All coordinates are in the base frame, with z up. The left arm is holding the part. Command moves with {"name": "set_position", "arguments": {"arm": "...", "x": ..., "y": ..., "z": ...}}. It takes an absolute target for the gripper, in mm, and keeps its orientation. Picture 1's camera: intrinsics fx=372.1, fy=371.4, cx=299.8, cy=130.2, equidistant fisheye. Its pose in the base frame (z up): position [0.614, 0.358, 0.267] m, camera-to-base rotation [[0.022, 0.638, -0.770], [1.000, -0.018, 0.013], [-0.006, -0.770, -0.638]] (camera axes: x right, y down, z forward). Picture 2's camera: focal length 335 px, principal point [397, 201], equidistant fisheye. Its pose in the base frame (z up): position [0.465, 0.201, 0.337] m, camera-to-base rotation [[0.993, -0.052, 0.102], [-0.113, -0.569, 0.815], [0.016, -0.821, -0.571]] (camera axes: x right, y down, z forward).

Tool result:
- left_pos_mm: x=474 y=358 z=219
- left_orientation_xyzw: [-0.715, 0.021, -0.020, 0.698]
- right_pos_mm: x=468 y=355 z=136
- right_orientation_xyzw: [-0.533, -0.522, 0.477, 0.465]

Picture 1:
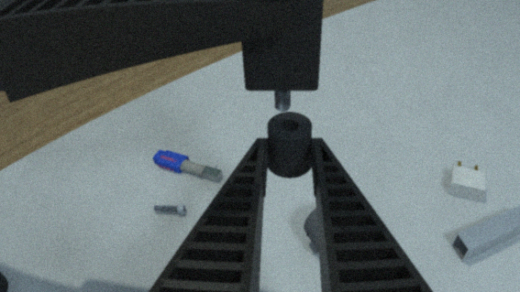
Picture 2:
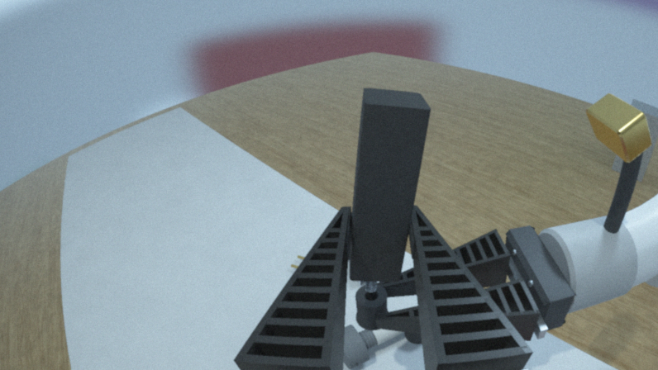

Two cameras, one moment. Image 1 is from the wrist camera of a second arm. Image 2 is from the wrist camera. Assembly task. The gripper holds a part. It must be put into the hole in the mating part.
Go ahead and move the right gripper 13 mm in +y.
{"name": "set_position", "arguments": {"arm": "right", "x": 468, "y": 368, "z": 136}}
